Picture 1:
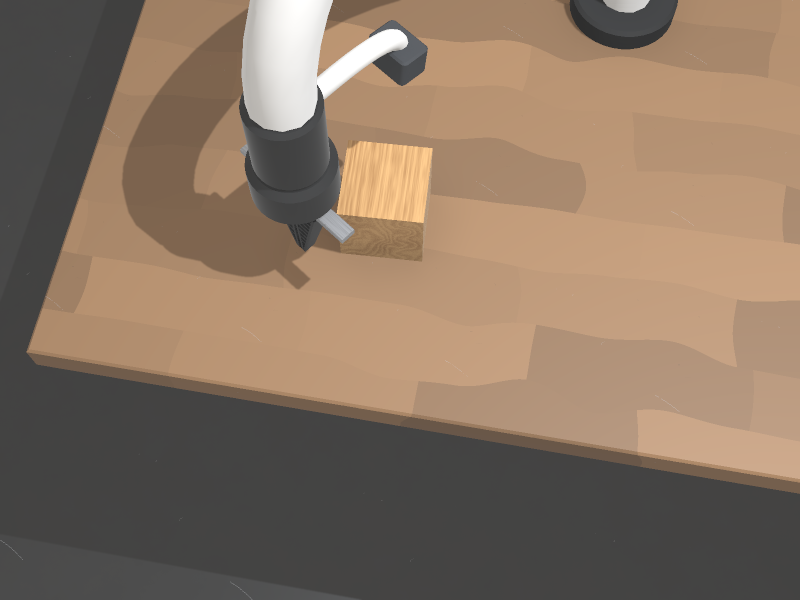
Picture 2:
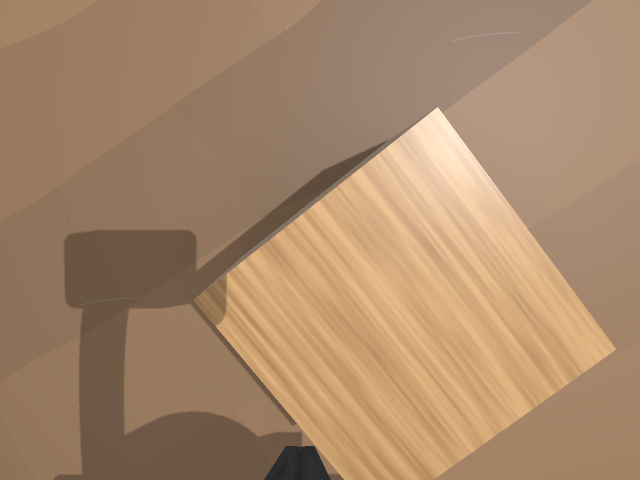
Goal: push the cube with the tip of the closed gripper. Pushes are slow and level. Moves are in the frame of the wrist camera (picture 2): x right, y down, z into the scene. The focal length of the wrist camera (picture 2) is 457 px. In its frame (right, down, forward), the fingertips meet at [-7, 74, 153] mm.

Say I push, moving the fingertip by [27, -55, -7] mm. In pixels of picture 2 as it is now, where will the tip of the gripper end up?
[383, 298]

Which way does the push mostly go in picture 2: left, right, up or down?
up

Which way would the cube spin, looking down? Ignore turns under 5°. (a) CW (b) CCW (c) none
b
